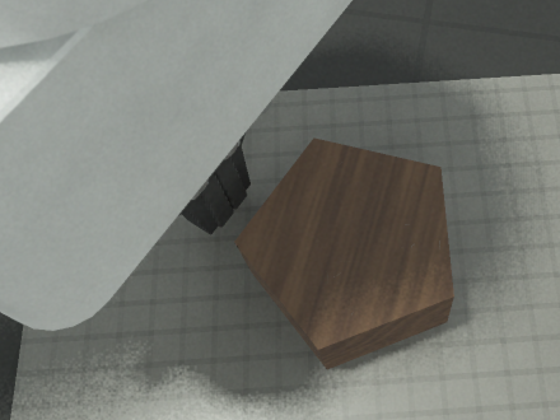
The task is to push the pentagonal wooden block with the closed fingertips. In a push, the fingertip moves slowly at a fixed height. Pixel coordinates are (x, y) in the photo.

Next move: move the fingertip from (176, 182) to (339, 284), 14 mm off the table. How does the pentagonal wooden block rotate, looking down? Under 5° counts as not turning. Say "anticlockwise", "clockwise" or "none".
anticlockwise

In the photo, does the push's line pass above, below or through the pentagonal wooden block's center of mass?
Below it

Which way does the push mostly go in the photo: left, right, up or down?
right
